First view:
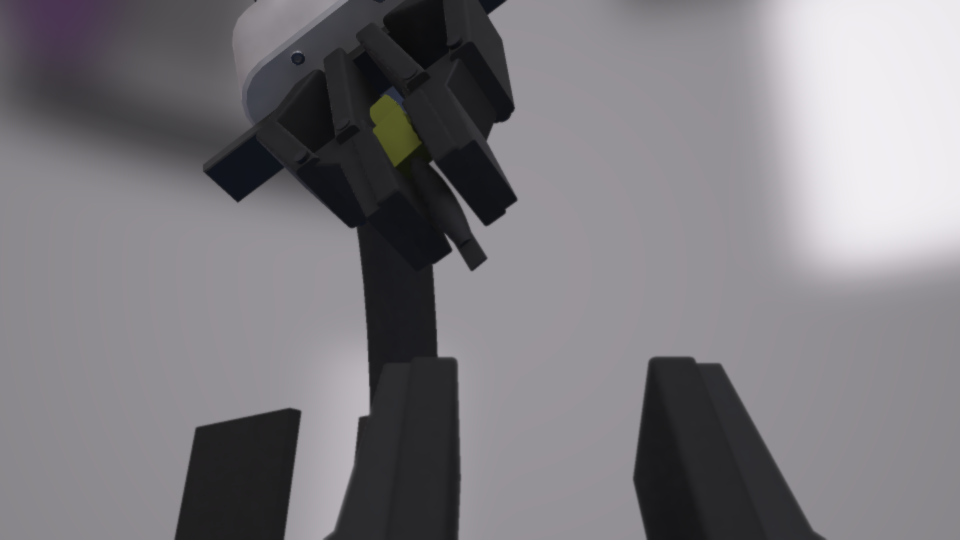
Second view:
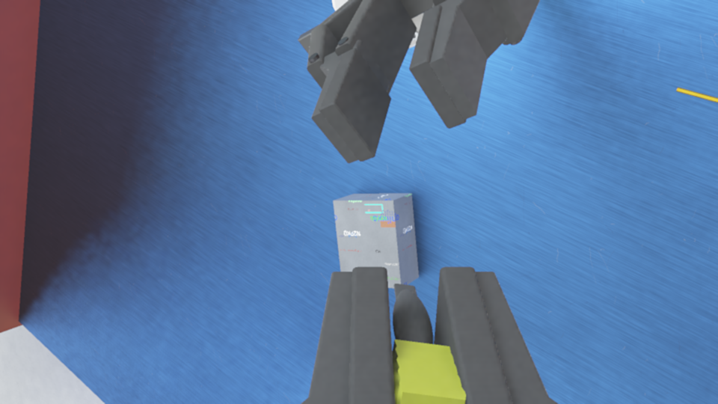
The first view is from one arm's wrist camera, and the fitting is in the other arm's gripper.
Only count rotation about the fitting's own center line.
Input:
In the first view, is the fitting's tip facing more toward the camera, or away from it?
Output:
toward
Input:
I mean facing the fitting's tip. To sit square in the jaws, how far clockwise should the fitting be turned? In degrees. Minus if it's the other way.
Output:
8
